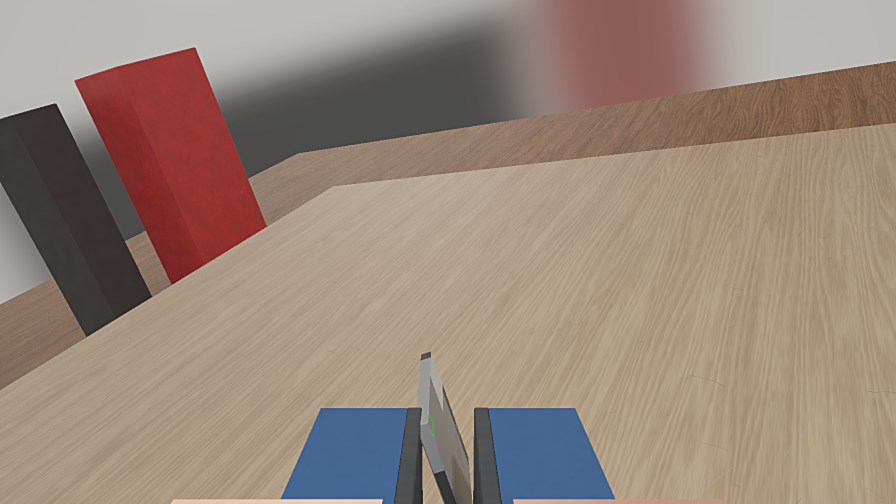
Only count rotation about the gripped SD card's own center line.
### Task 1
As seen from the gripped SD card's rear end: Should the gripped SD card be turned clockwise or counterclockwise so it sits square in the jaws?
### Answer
Clockwise
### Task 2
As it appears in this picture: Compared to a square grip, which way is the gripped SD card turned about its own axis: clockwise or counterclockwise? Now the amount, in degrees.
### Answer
18° counterclockwise
